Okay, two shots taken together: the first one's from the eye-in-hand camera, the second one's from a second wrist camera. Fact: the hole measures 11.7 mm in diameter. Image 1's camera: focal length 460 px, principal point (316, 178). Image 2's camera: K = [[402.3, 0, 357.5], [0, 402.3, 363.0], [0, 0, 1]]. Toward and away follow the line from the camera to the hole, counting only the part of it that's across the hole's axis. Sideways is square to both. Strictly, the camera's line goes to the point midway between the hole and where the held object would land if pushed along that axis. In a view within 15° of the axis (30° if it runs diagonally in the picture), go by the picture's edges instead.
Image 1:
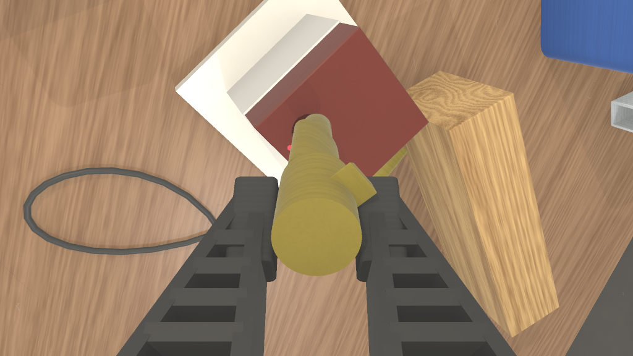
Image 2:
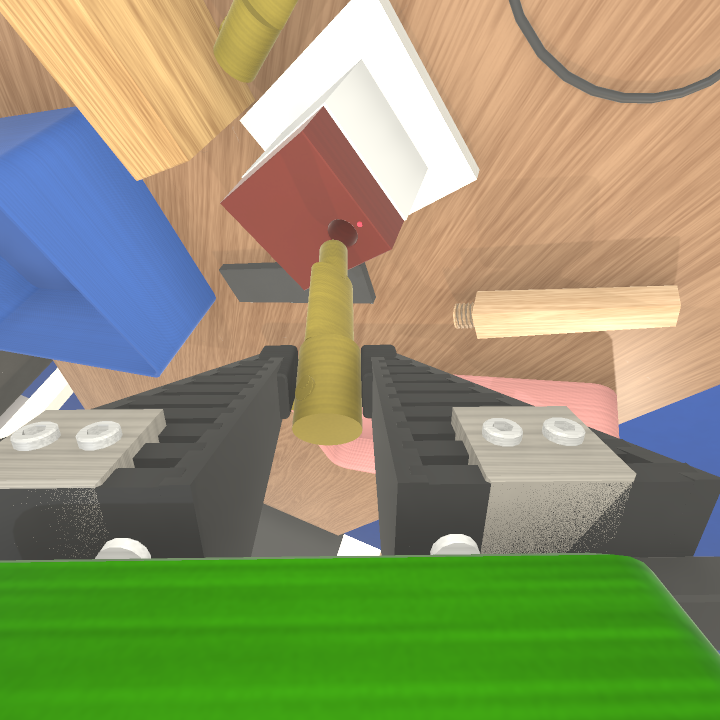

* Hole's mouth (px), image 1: (307, 130)
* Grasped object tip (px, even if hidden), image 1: (316, 127)
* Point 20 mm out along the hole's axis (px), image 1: (326, 147)
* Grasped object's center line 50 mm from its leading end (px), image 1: (316, 189)
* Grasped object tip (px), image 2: (333, 250)
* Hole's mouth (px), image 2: (342, 233)
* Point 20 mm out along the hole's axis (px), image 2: (322, 268)
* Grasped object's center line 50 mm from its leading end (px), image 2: (329, 360)
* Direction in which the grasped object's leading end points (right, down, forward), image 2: [-0.01, -0.81, 0.59]
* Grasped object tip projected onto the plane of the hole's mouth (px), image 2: (339, 239)
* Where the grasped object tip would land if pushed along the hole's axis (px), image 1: (310, 122)
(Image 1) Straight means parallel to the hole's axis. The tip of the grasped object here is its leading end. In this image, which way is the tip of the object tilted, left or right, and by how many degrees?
Right, 19 degrees
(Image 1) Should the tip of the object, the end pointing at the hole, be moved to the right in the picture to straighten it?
No
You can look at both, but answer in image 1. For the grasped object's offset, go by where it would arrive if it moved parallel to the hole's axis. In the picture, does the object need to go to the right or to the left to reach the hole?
It needs to go to the left.
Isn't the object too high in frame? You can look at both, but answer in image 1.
Yes
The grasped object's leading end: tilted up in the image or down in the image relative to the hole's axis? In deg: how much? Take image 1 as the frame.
Up, 1 degree
